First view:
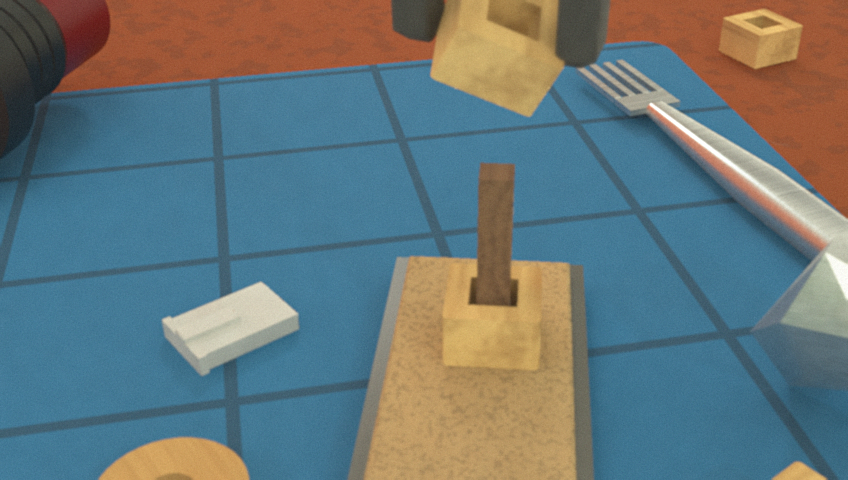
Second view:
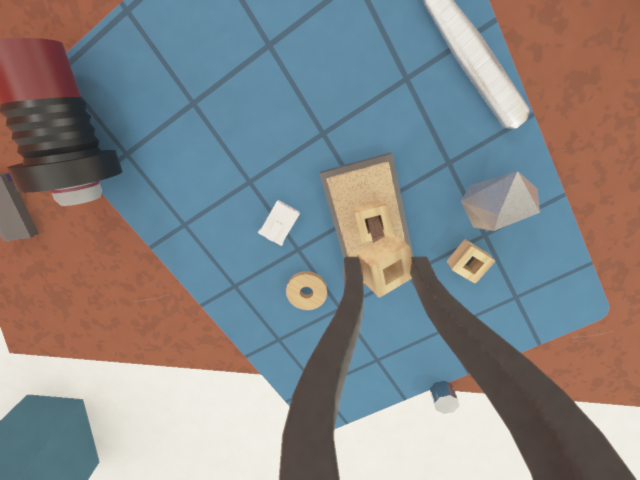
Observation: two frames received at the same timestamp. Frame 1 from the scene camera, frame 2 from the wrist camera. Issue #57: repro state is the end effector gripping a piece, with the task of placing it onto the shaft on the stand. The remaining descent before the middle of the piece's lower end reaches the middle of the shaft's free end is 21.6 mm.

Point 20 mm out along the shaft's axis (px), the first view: [499, 77]
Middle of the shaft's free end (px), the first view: [496, 171]
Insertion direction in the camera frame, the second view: [0.04, -0.39, 0.92]
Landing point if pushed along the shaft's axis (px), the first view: [482, 165]
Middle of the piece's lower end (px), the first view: [484, 64]
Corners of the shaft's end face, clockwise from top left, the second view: [371, 238], [384, 235], [387, 247], [374, 250]
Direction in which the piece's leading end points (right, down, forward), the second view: [-0.43, -0.46, 0.77]
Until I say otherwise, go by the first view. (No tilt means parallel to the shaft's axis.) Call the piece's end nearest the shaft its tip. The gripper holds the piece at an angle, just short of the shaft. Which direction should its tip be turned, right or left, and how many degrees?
Right, 24 degrees
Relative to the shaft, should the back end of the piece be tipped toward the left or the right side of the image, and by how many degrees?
Toward the left side, 24 degrees
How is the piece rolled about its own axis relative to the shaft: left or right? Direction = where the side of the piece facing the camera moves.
Right
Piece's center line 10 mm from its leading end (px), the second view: [390, 269]
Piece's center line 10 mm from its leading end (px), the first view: [507, 24]
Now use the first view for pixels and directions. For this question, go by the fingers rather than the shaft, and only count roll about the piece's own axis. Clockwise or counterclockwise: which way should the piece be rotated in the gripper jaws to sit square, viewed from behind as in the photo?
Clockwise
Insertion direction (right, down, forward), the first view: [0.01, 0.84, 0.54]
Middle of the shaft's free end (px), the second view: [379, 242]
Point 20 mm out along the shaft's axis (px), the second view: [384, 259]
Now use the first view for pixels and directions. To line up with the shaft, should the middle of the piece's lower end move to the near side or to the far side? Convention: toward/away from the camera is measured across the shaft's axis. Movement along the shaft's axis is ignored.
Near side
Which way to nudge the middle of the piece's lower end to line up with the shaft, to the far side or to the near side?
Near side
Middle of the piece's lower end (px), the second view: [377, 258]
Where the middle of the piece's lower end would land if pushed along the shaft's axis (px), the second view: [373, 240]
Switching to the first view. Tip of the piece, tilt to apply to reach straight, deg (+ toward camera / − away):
17°
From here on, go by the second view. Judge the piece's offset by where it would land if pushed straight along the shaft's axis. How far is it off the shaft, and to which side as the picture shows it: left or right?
2.9 mm to the left
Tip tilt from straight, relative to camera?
17° toward the camera.
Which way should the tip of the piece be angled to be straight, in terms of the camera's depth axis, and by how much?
Away from the camera, 17°
